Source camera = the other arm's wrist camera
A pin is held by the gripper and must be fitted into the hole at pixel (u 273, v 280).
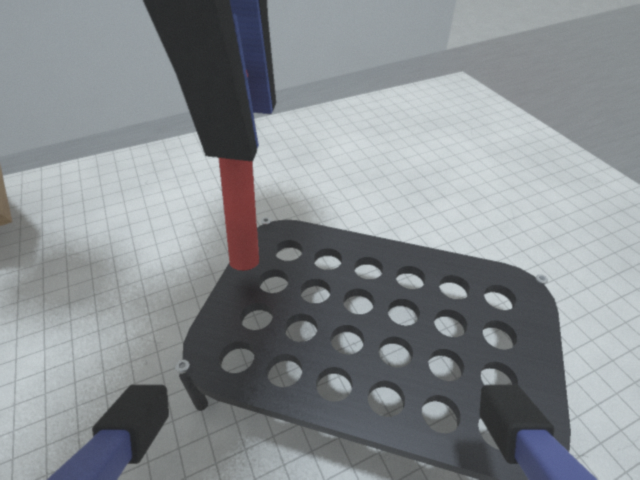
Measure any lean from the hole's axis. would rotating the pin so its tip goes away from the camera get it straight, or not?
yes
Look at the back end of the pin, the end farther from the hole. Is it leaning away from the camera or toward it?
Away
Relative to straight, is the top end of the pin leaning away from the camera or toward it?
It leans 14.2 degrees away from the camera.
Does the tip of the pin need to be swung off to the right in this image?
Yes.
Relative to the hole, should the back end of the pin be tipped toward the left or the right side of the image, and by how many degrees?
Toward the left side, 4.9 degrees
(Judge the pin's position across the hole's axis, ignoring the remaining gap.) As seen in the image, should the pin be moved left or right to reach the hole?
Right
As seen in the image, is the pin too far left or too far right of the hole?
Too far left
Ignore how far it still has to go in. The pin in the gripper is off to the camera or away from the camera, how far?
Away from the camera, 3.9 mm.
